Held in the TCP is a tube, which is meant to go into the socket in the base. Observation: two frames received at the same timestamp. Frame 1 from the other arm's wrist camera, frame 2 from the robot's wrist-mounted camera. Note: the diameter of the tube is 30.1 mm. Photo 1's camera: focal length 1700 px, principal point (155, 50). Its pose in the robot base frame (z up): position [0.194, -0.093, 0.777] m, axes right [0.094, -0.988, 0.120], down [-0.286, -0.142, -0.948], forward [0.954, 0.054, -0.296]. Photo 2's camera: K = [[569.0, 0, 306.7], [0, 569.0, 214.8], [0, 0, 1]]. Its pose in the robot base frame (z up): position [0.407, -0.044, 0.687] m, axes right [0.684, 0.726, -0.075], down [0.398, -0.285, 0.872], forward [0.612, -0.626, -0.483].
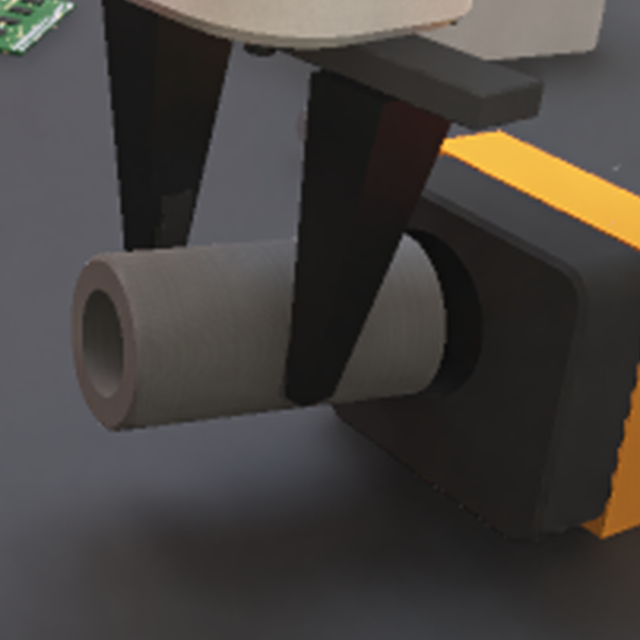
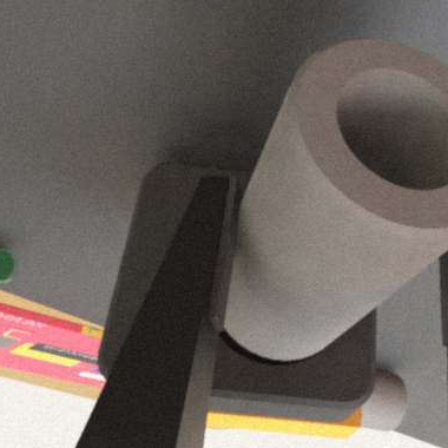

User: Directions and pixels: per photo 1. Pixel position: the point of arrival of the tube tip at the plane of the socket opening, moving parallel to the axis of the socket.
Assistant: (419, 307)
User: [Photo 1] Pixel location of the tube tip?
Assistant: (398, 311)
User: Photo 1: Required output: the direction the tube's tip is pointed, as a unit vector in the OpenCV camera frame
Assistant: [0.91, -0.02, 0.42]
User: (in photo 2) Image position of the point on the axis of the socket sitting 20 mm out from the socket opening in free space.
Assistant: (284, 256)
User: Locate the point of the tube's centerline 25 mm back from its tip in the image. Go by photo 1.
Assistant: (280, 324)
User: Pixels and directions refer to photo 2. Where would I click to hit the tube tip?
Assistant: (282, 289)
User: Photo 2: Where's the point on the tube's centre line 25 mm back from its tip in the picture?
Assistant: (318, 240)
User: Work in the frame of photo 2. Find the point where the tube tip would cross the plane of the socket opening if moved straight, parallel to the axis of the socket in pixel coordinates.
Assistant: (280, 297)
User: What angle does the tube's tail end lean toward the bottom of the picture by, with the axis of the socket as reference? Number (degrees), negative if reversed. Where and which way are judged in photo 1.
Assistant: -6
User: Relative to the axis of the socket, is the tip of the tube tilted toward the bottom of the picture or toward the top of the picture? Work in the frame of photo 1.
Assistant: Down
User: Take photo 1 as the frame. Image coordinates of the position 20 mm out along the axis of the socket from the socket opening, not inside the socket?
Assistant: (340, 331)
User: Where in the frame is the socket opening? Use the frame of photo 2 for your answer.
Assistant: (278, 294)
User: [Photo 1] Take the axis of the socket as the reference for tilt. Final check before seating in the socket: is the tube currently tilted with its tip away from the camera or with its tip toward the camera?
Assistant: It is tilted with its tip 9° toward the camera.
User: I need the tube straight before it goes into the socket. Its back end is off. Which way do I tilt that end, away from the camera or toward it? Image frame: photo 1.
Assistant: Toward the camera.
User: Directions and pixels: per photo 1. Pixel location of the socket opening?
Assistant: (420, 312)
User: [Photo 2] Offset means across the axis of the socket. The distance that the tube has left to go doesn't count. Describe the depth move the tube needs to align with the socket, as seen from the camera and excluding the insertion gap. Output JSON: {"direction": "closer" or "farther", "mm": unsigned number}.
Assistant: {"direction": "farther", "mm": 1}
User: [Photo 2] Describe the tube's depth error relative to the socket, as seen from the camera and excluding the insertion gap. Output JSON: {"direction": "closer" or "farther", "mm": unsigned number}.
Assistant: {"direction": "closer", "mm": 1}
